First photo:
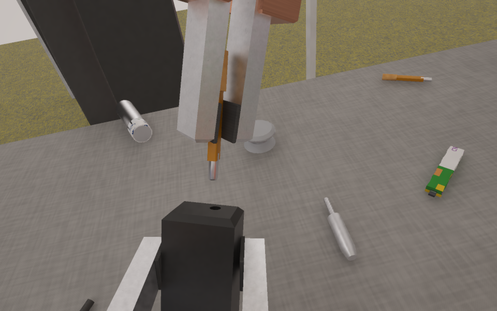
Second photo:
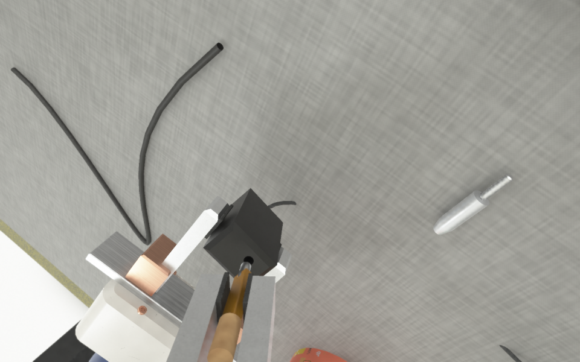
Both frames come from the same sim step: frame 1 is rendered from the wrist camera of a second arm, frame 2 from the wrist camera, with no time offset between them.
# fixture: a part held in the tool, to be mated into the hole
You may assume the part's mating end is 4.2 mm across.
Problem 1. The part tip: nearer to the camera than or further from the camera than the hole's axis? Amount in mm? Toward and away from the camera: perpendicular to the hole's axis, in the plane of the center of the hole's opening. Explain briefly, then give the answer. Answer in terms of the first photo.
The first photo: leading end at (212, 179), hole at (215, 208)
The second photo: leading end at (246, 265), hole at (248, 260)
Let g be the gap along the axis, d the offset away from the first photo's camera, and s the offset to the right in the first photo
s ≈ -1.5 mm
In the first photo it looks 11.7 mm out along the axis: 0.95 g + 0.32 d = 11.7
In the second photo it looks 2.1 mm out along the axis: 0.49 g - 0.84 d + 0.25 s = 2.1
Solving: g = 11.1 mm, d = 3.5 mm
Final answer: 3.5 mm further

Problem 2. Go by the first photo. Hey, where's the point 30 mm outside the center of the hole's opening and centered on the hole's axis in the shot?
(217, 135)

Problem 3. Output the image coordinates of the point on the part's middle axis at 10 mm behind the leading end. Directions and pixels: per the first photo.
(213, 155)

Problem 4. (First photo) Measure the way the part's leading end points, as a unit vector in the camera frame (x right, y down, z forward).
[-0.07, 0.99, 0.15]

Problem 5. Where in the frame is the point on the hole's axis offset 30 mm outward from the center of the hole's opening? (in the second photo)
(236, 300)

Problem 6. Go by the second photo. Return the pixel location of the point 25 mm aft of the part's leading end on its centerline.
(236, 301)

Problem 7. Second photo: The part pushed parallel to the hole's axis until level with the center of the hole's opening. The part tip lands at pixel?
(250, 253)

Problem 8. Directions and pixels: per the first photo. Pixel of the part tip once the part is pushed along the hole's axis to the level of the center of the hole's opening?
(211, 205)

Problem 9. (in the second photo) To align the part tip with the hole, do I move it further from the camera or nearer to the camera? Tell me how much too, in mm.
3.8 mm further

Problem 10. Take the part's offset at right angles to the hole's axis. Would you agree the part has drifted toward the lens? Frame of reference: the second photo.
Yes
